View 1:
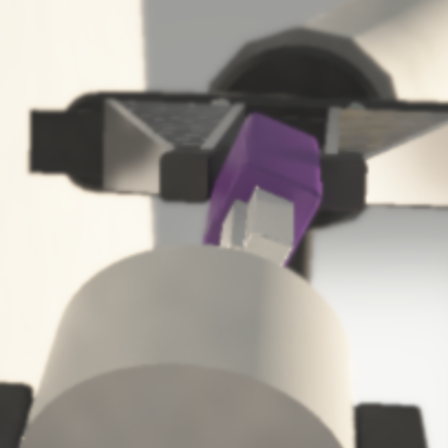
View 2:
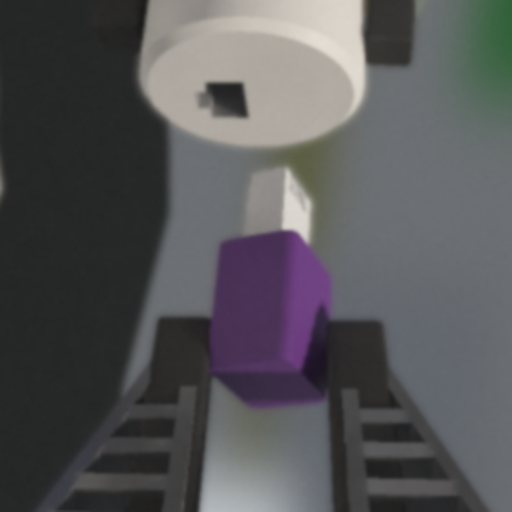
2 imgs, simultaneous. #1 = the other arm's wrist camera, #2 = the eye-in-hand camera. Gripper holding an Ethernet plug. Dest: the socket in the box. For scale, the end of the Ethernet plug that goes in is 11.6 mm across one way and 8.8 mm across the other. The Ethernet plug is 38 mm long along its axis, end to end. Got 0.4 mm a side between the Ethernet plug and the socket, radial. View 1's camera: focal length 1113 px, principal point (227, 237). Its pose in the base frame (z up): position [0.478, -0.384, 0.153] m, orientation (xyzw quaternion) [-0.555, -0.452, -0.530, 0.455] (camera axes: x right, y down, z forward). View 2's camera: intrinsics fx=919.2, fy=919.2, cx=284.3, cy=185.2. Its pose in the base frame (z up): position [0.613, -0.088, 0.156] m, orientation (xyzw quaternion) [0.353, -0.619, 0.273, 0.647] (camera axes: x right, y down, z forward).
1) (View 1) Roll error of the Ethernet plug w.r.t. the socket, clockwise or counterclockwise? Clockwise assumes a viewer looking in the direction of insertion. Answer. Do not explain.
counterclockwise
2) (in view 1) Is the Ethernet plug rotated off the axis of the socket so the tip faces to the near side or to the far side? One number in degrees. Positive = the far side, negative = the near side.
-6.6
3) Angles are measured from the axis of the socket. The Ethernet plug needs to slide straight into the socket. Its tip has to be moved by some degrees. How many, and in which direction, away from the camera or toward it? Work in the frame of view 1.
6.6 degrees, away from the camera.
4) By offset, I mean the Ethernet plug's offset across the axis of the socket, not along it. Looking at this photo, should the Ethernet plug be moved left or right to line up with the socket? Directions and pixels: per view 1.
It should be moved left.
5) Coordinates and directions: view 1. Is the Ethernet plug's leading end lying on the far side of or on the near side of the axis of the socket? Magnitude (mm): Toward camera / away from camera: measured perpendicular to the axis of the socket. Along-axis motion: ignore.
near side, 2.0 mm
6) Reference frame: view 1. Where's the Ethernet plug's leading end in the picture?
(256, 269)
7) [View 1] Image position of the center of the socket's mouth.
(171, 344)
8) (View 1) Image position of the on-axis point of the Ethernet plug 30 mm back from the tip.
(263, 183)
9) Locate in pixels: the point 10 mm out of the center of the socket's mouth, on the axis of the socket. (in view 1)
(178, 300)
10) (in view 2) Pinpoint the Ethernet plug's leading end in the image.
(281, 186)
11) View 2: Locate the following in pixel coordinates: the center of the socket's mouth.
(227, 100)
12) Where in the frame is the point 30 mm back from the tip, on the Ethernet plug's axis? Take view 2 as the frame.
(271, 340)
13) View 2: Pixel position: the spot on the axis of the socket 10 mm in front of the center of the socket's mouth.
(222, 146)
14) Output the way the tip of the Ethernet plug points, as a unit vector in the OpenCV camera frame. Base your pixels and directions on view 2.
[0.05, -0.82, 0.57]
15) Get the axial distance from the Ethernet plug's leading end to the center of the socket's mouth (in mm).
17.3 mm
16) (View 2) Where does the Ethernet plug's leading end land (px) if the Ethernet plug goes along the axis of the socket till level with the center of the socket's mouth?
(286, 105)
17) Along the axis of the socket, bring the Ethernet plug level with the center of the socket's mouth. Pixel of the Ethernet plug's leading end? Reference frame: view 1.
(250, 343)
